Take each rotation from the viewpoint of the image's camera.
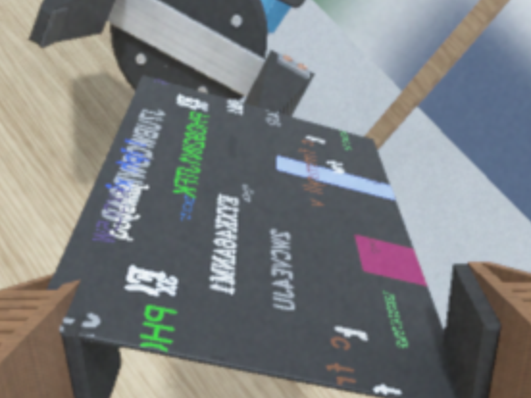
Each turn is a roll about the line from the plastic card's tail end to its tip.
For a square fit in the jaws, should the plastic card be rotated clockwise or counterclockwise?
counterclockwise
